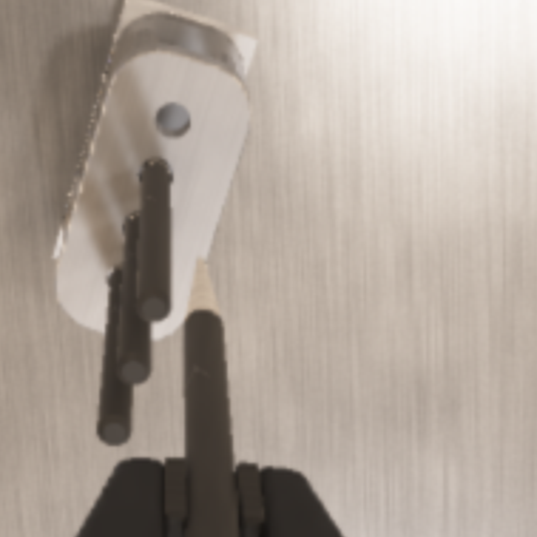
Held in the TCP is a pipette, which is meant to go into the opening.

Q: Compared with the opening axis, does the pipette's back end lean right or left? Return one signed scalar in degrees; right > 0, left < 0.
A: 0

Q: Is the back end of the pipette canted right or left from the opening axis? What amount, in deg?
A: 0 deg

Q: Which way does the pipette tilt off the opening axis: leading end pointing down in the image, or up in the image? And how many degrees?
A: Down, 1 deg

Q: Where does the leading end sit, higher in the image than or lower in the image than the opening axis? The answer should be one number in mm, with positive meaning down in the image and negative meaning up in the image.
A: +3.7

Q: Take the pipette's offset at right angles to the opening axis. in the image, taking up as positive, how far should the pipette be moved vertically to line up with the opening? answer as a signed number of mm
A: +3.7 mm

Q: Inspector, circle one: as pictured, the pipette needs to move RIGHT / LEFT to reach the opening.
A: Left

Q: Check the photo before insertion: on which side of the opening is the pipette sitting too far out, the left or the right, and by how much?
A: The right, 3.7 mm
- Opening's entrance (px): (172, 120)
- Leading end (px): (200, 260)
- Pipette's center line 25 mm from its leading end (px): (203, 317)
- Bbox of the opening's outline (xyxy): [155, 102, 190, 138]
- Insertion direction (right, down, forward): [-0.03, -0.44, 0.90]
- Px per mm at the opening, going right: 5.6
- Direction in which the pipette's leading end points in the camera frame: [-0.02, -0.42, 0.91]

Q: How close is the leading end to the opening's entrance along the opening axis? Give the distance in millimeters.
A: Hard to tell when looking along the axis: roughly 50 to 83 mm. A look from the side would settle it.
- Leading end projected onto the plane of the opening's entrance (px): (193, 140)
